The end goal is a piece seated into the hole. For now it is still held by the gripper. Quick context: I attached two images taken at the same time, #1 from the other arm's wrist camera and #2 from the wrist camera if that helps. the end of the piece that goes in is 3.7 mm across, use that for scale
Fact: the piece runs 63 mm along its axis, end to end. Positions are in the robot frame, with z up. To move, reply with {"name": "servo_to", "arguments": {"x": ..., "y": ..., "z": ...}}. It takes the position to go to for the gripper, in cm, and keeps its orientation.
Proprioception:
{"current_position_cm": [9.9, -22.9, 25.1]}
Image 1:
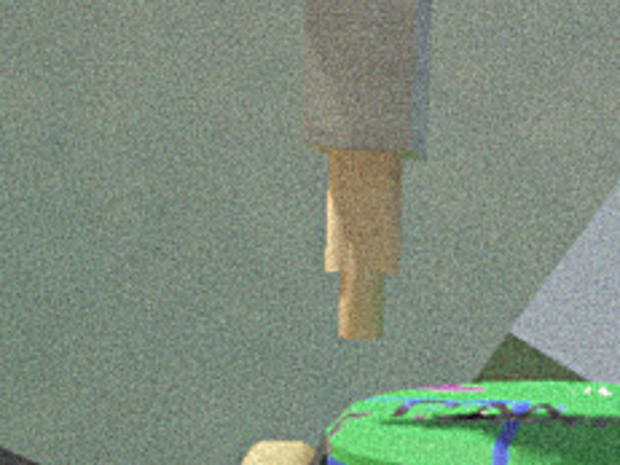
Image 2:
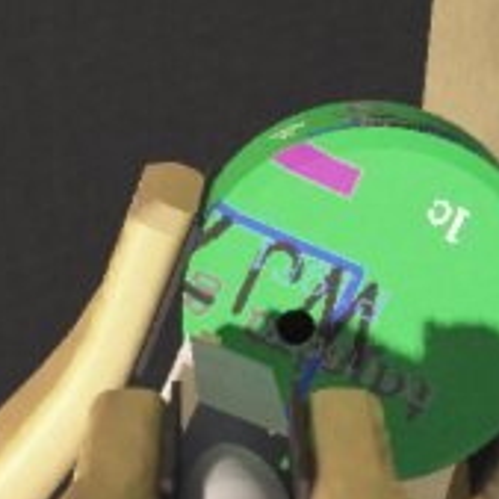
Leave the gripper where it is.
{"name": "servo_to", "arguments": {"x": 9.9, "y": -22.9, "z": 25.1}}
